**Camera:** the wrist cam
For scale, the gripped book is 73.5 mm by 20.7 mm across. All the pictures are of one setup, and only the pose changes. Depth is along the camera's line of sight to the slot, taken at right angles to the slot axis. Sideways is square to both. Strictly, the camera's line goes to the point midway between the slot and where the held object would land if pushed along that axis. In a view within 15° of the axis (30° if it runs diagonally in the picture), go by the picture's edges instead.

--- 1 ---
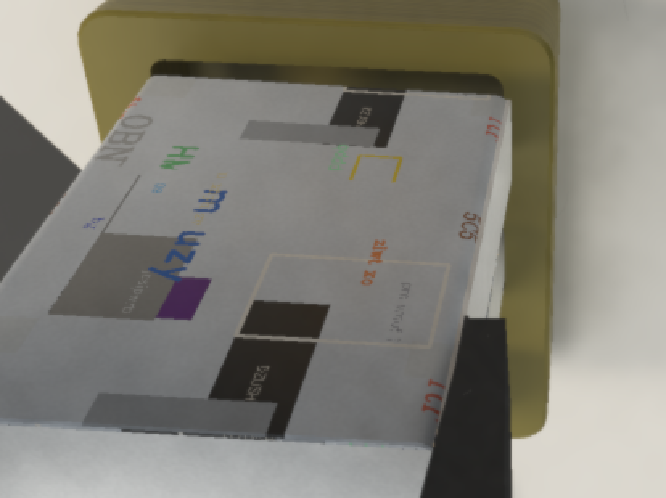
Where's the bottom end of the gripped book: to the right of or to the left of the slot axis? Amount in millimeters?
1.8 mm right

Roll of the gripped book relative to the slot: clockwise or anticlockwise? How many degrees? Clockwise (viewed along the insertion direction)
0 deg

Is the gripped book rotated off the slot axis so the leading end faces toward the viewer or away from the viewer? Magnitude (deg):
7 deg toward
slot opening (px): [330, 114]
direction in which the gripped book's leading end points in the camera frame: [0.04, -0.65, 0.76]
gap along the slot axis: 11.1 mm

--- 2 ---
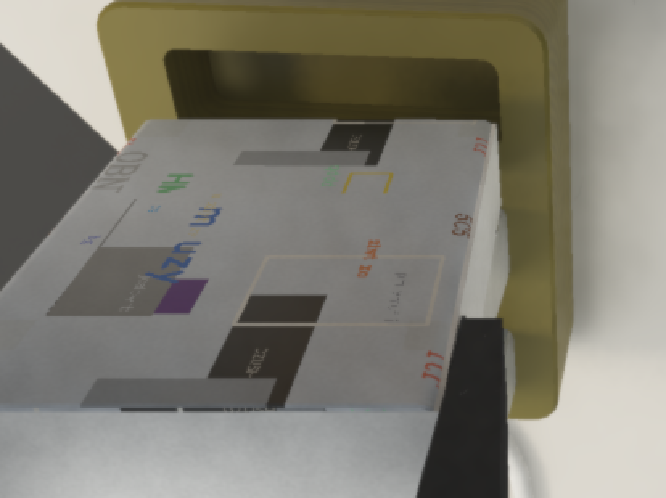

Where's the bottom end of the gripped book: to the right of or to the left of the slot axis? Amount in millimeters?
5.8 mm right

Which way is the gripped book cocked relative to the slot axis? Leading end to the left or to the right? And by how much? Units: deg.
3 deg left

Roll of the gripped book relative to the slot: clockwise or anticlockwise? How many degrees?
0 deg

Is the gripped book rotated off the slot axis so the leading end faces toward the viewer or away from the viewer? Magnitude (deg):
4 deg away
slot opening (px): [334, 100]
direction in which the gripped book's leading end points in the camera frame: [-0.01, -0.55, 0.84]
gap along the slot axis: 17.9 mm

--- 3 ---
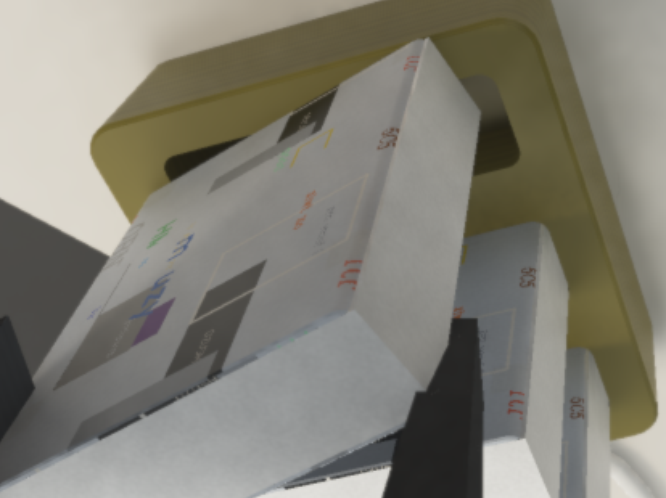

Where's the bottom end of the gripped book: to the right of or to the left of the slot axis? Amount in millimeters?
6.2 mm left

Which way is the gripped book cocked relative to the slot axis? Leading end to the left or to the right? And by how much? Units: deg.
2 deg left

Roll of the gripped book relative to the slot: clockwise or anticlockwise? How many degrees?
14 deg anticlockwise

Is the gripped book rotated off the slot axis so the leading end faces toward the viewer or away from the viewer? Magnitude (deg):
0 deg
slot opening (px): [341, 161]
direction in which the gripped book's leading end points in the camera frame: [-0.04, -0.56, 0.83]
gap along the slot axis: 1.1 mm

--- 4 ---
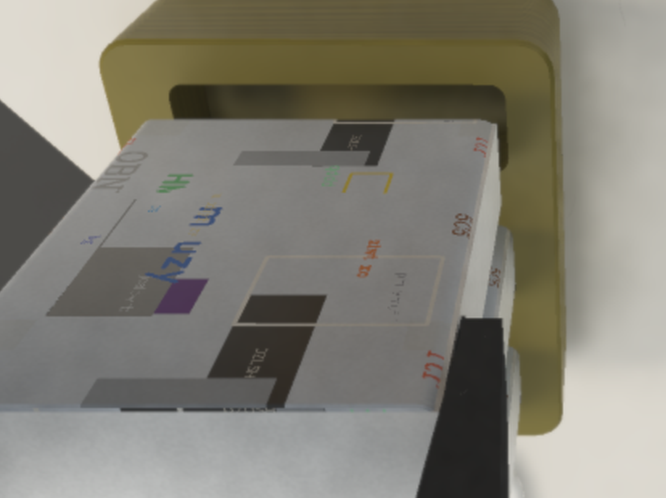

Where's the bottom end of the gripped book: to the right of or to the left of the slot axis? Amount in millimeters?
0.1 mm left

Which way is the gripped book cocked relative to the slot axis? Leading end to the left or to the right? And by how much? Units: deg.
0 deg

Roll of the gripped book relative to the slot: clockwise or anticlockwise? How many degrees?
0 deg

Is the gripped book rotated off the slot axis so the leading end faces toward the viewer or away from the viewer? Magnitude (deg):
0 deg
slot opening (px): [341, 129]
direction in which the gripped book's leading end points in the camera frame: [-0.01, -0.55, 0.84]
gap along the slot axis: 17.6 mm

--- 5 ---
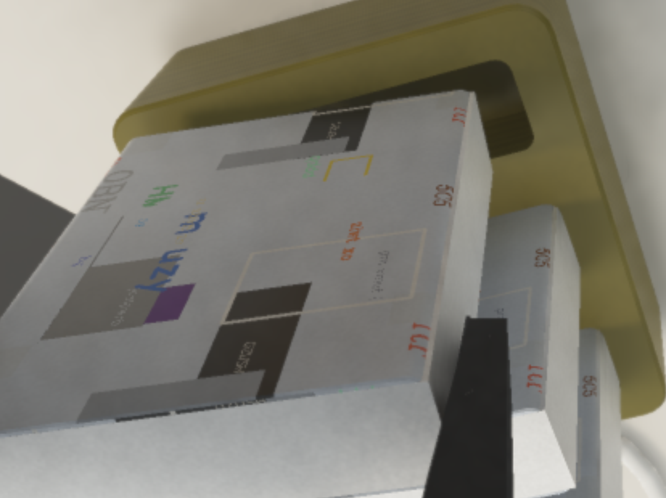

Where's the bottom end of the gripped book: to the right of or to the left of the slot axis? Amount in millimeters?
7.9 mm left

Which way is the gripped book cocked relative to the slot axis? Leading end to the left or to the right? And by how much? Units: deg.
2 deg left

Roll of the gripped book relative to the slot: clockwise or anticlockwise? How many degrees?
7 deg clockwise

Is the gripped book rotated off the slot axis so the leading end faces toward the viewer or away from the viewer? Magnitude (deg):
0 deg
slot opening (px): [359, 145]
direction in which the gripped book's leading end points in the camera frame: [-0.04, -0.57, 0.82]
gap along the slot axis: 7.6 mm

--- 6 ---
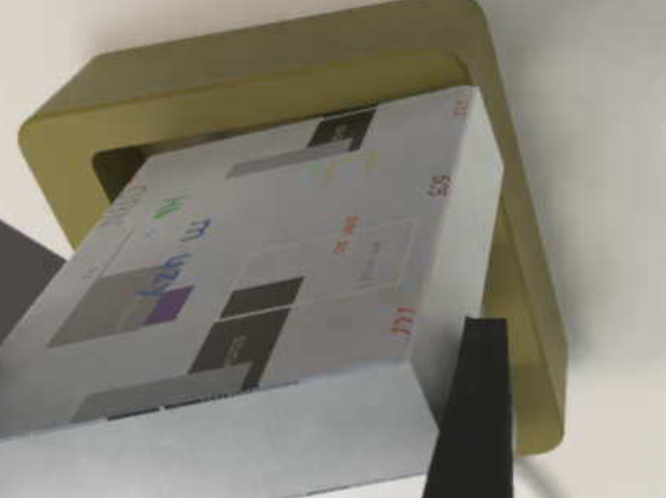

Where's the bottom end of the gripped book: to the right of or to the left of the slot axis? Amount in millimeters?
9.4 mm right

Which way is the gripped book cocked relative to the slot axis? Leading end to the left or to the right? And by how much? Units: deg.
0 deg

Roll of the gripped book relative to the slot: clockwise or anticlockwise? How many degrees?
3 deg anticlockwise

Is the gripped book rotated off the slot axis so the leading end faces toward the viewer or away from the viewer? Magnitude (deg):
0 deg
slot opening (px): [269, 170]
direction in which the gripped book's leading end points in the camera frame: [-0.01, -0.55, 0.84]
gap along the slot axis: 4.4 mm

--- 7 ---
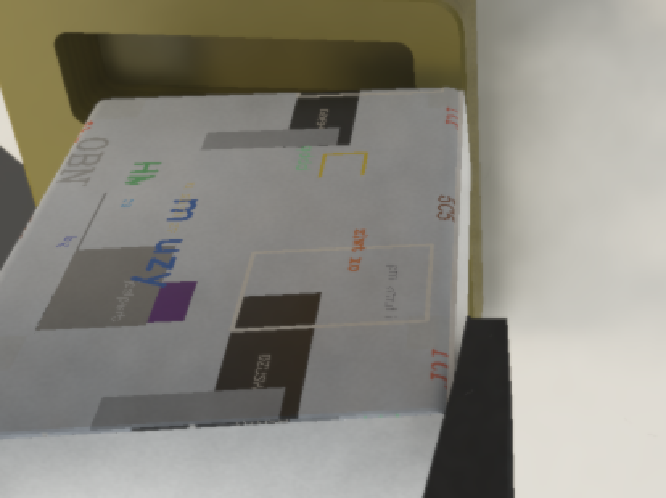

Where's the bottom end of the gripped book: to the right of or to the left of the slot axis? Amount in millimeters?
13.2 mm right

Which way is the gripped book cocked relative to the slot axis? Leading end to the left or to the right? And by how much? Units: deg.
4 deg left

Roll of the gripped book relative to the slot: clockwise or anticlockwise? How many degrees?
2 deg anticlockwise

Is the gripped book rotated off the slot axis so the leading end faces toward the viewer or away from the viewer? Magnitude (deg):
1 deg toward
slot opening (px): [241, 84]
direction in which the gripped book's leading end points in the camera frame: [-0.09, -0.62, 0.78]
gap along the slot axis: 14.3 mm

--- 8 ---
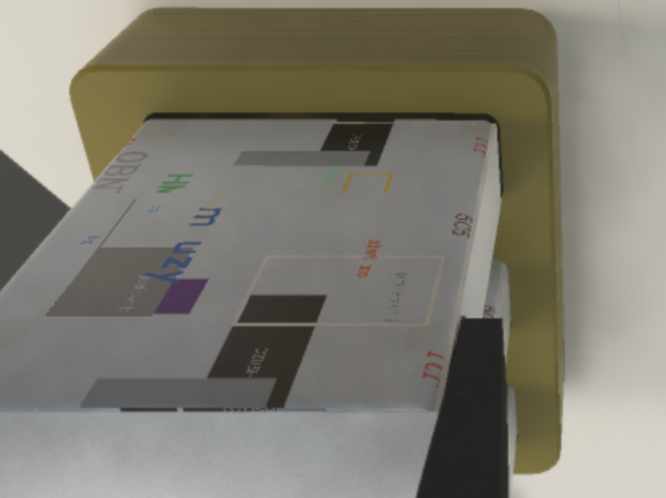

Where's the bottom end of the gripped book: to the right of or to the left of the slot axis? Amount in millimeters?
0.0 mm

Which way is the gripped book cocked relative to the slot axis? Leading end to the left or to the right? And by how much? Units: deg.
0 deg

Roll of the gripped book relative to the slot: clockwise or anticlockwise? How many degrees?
0 deg

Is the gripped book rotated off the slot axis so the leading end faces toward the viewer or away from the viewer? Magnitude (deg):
0 deg
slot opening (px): [326, 159]
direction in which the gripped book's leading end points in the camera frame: [-0.01, -0.55, 0.84]
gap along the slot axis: 2.2 mm
